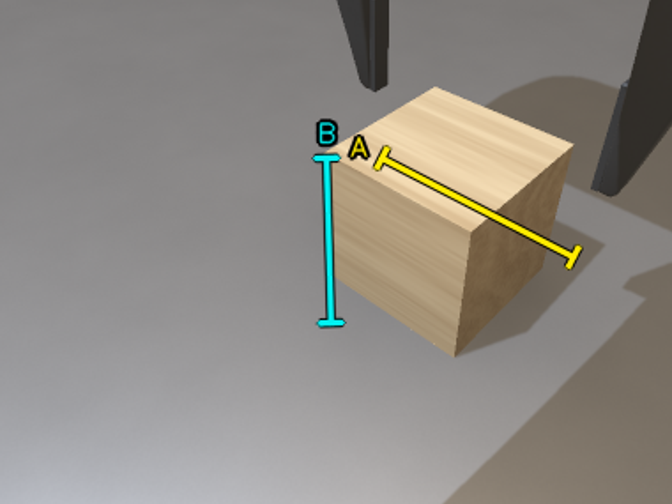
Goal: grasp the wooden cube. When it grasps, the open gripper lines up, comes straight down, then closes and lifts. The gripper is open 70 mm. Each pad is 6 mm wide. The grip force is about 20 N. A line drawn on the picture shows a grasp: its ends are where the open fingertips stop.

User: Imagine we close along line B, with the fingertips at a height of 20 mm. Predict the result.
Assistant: A finger catches its edge, and pushes it aside.
